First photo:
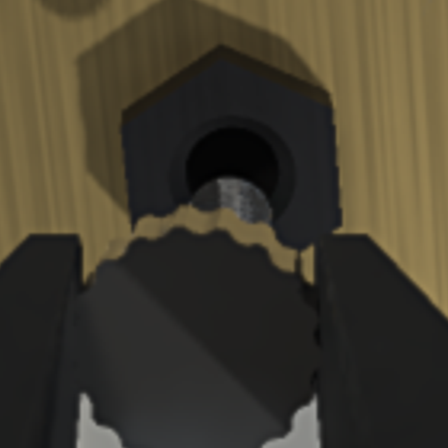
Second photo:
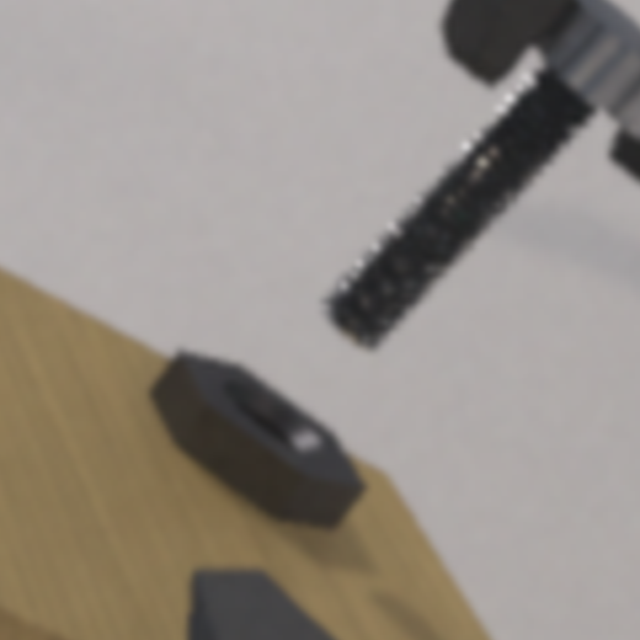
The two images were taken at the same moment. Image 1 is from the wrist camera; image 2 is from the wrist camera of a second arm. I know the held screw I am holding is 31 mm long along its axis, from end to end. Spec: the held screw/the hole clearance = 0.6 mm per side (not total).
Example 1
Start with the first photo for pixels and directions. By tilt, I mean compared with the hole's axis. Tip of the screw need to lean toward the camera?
Yes
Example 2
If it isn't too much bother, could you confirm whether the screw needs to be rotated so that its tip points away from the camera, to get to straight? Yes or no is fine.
No
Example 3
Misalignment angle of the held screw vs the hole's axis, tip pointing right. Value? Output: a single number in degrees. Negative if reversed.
4.2
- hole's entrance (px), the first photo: (232, 177)
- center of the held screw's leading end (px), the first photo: (229, 217)
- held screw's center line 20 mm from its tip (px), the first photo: (208, 295)
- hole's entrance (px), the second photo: (273, 417)
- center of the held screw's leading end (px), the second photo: (346, 326)
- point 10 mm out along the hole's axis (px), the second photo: (347, 317)
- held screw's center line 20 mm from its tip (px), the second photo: (524, 137)
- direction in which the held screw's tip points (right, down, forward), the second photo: [-0.61, 0.70, 0.37]
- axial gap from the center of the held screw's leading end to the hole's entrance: 0.9 cm
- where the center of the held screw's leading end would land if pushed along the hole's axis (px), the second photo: (276, 420)
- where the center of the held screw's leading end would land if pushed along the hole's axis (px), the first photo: (227, 175)
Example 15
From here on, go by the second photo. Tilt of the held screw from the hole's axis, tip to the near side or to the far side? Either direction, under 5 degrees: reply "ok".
ok
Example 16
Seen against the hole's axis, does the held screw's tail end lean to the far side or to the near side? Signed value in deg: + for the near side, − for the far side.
3.1
